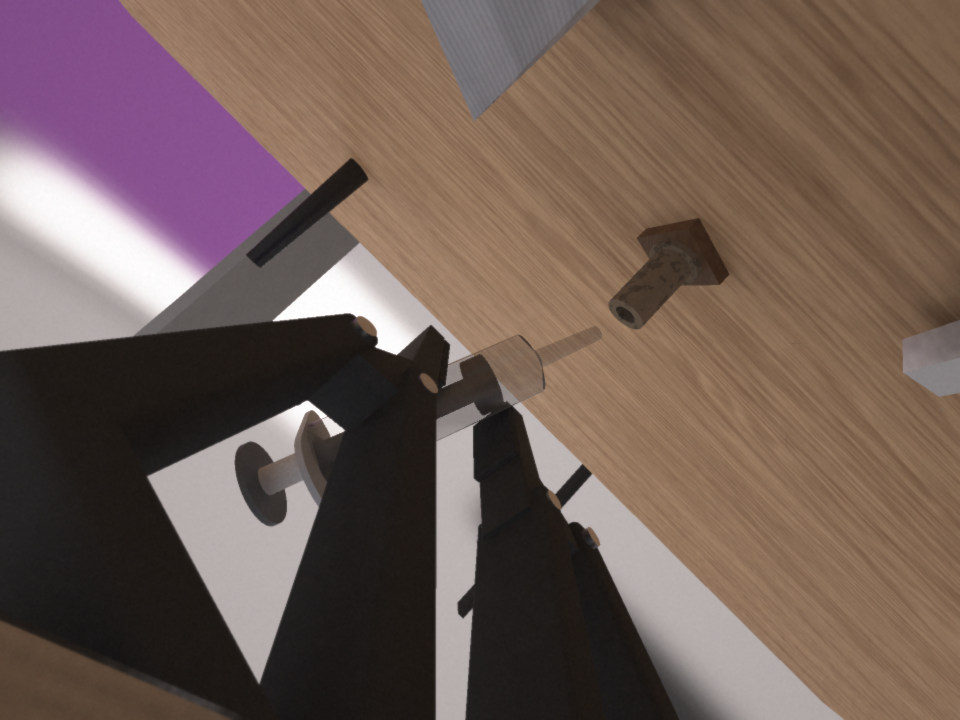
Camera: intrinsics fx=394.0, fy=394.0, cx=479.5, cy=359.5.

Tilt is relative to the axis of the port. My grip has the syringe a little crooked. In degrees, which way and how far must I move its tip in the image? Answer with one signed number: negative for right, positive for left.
20°
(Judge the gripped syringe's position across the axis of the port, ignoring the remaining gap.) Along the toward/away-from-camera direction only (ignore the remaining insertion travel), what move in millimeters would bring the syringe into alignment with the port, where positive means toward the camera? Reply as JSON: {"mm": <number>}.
{"mm": 3.6}
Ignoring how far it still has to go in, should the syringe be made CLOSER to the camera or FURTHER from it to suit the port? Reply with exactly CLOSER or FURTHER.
CLOSER
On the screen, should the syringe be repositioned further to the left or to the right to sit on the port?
It should be repositioned further to the right.
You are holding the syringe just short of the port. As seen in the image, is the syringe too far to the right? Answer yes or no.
No
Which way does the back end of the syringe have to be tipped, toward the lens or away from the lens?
Away from the lens
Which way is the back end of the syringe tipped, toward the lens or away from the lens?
Toward the lens
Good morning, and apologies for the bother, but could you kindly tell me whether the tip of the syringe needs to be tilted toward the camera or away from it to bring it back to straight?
Toward
